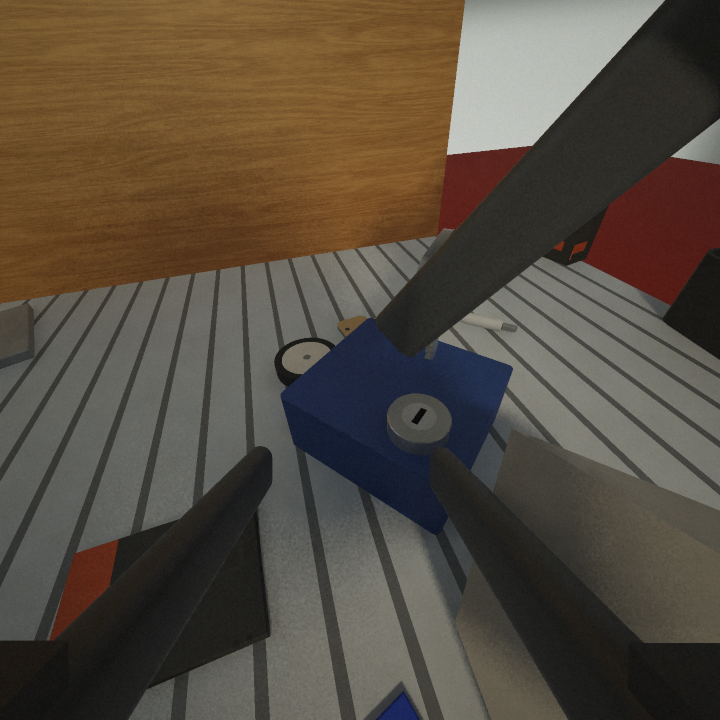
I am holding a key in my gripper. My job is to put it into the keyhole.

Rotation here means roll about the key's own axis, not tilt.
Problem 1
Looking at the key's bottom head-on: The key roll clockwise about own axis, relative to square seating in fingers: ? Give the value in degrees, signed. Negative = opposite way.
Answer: +6
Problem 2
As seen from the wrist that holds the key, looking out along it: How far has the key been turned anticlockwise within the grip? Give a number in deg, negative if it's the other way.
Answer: +6
